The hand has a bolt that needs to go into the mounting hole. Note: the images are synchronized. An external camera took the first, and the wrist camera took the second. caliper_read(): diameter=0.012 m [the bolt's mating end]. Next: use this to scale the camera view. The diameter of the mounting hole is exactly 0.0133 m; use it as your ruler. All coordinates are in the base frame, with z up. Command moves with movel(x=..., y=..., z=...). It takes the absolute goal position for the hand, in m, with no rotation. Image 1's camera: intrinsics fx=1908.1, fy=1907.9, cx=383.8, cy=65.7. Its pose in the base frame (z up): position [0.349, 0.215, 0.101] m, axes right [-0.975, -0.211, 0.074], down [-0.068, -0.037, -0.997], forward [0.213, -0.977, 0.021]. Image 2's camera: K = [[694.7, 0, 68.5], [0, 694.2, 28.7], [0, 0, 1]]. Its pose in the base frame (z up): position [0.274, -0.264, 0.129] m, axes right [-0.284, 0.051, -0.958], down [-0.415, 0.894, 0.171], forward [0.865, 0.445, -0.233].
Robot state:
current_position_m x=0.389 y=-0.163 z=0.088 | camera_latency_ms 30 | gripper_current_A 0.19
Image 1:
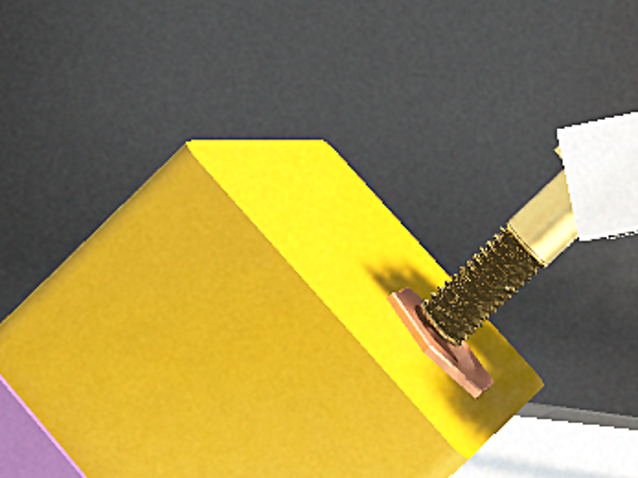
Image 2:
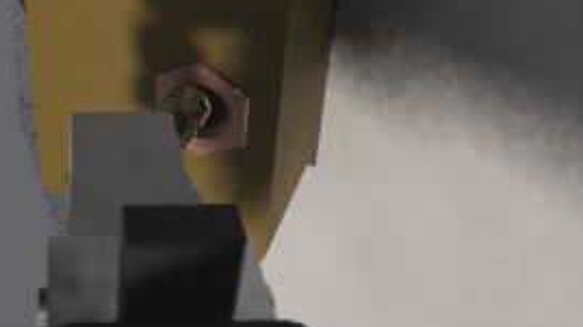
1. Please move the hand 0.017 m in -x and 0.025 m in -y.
movel(x=0.372, y=-0.188, z=0.088)
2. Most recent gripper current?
0.19 A
